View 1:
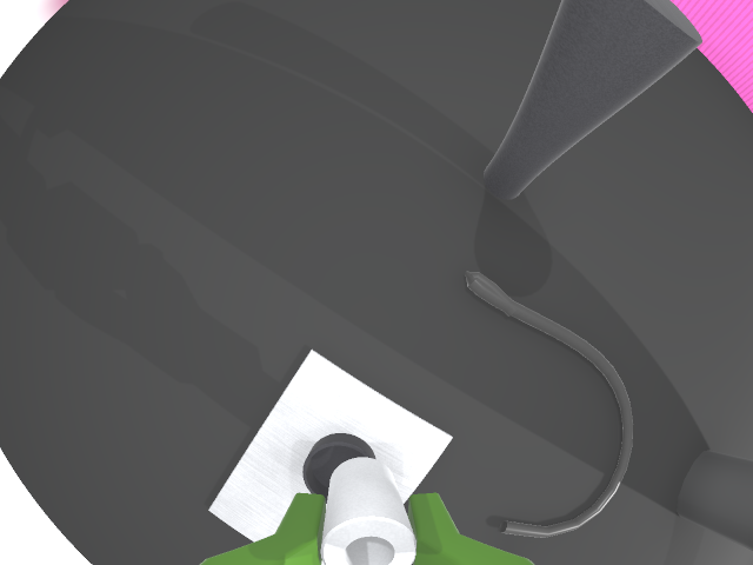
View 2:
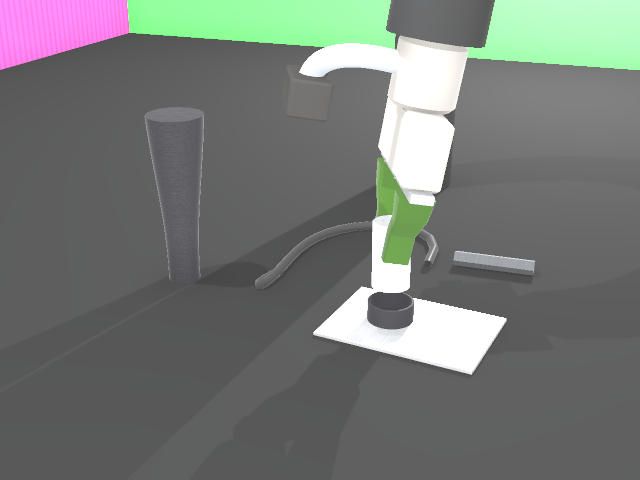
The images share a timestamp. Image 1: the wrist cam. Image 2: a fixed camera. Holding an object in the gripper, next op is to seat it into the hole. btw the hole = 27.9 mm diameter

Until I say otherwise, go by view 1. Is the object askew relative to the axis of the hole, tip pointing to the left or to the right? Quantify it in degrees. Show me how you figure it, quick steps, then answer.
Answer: Tip at (362,485)
30 mm back along its center line: (366,525)
If it were straight, that would be at (360,526)
The difference has a component of 5.4 px to the right
At about 3.31 px/mm, that's 5.4 / 3.31 = 1.6 mm
Its tail end leans asin(1.6 / 30) = 3° that way, so its tip points to the left
Answer: 3 deg left
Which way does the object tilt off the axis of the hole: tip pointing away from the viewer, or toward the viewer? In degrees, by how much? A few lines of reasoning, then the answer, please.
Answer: If it were straight, the object would be seen about 26° from end-on
It's seen about 26° from end-on
Its tail end leans 26 - 26 = 0°
Answer: 0 deg
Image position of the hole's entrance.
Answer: (339,476)
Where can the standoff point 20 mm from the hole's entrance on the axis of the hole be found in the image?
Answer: (335,498)
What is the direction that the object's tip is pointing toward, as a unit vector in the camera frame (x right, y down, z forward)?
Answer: [-0.06, 0.17, 0.98]
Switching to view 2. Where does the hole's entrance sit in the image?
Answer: (390,300)
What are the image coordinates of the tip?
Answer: (390,285)
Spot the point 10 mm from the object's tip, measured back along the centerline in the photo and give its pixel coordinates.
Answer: (390,271)
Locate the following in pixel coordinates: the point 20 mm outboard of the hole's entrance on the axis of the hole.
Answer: (392,272)
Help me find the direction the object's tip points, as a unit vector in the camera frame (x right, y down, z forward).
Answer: [0.01, 0.94, 0.34]
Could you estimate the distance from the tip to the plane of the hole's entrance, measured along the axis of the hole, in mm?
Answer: 6.3
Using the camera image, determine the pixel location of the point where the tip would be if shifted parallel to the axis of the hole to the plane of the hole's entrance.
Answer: (390,294)
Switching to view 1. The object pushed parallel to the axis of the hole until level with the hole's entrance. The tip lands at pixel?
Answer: (362,479)
